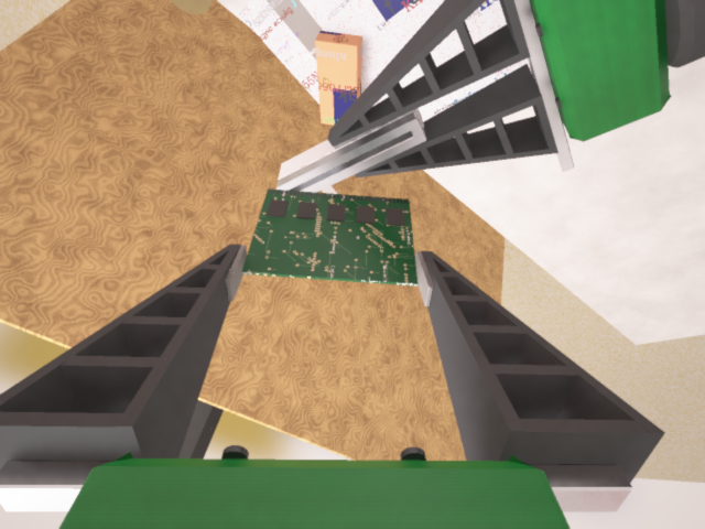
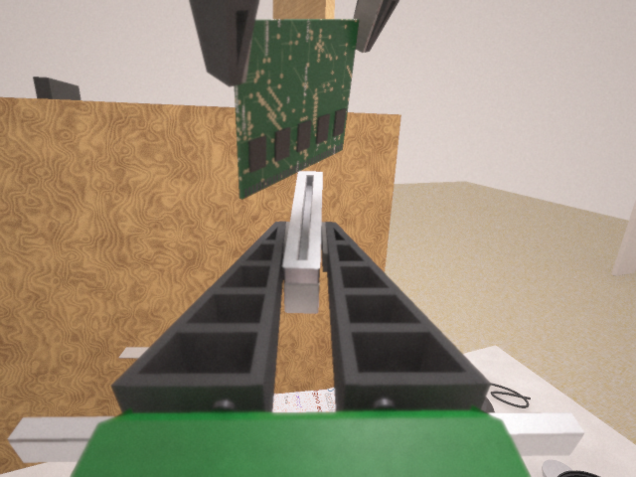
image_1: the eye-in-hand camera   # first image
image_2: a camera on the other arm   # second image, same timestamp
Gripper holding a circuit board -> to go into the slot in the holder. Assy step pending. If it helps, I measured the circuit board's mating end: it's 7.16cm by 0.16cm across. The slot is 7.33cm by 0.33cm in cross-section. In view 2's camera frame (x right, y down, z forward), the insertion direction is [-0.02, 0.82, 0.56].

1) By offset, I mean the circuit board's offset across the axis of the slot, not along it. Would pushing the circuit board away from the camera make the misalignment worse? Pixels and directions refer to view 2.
Yes
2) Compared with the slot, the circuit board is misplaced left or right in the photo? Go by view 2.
Left
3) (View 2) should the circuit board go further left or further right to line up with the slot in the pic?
further right
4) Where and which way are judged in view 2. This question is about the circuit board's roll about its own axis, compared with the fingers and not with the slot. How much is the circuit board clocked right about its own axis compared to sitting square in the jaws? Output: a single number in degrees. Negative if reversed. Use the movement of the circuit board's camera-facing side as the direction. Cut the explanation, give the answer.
0
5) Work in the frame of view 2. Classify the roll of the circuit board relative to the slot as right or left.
left
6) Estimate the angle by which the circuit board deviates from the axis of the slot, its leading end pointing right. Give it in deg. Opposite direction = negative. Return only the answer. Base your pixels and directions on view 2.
-3
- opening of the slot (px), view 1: (347, 165)
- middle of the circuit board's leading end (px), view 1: (338, 195)
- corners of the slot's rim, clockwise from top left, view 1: (288, 191), (410, 131), (413, 136), (291, 195)
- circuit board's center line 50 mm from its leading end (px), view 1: (331, 266)
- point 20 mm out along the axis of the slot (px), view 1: (346, 189)
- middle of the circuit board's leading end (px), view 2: (299, 170)
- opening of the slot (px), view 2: (306, 209)
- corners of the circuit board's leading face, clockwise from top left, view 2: (242, 197), (338, 150), (341, 151), (245, 198)
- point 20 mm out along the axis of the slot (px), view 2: (307, 168)
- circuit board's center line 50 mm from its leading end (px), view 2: (306, 43)
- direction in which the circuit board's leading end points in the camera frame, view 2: [-0.08, 0.82, 0.57]
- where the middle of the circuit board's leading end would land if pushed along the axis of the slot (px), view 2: (299, 201)
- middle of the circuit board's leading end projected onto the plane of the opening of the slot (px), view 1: (339, 176)
